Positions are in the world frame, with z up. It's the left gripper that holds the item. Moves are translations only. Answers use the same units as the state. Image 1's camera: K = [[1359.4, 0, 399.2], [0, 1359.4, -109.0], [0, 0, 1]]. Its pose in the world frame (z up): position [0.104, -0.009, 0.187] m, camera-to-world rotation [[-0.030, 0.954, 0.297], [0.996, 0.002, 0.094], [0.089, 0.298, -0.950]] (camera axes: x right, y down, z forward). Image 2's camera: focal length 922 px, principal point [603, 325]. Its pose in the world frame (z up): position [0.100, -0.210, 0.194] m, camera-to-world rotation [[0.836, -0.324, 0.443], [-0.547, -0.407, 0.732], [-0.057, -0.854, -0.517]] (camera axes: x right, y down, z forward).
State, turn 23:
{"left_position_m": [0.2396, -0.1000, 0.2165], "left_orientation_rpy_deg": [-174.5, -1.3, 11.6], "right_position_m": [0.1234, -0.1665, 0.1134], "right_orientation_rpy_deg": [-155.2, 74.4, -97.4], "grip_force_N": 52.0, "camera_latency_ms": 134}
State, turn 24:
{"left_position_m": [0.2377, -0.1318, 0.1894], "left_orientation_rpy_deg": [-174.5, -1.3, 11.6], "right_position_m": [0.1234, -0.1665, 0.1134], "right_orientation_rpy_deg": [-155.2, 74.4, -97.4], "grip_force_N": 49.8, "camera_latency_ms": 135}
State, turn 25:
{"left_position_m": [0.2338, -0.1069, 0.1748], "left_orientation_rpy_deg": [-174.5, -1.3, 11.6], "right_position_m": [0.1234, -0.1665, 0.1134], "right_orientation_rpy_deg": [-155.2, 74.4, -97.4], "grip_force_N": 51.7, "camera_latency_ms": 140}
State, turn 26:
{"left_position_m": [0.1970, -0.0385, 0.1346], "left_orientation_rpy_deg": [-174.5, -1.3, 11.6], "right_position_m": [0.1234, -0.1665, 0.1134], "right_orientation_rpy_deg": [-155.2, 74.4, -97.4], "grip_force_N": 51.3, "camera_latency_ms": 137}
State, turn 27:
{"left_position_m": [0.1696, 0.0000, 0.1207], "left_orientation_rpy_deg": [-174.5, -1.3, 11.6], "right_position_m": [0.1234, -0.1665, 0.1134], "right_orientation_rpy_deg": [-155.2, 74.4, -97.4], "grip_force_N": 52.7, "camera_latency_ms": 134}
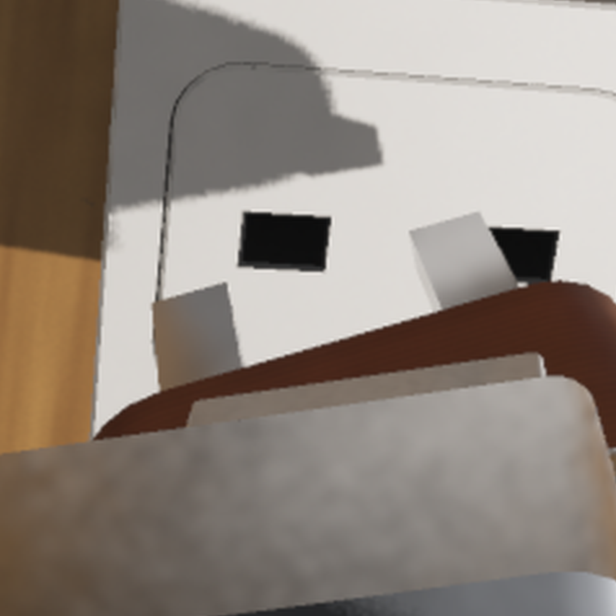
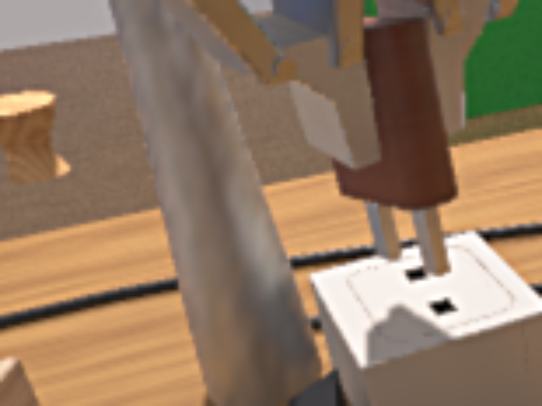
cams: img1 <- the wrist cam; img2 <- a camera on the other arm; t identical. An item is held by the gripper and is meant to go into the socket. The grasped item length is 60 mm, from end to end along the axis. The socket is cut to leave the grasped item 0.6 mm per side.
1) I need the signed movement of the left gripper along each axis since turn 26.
[-0.0274, 0.0385, -0.0139]

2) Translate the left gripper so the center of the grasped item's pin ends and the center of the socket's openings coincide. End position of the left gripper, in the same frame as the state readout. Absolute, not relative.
[0.1753, 0.0079, 0.1083]
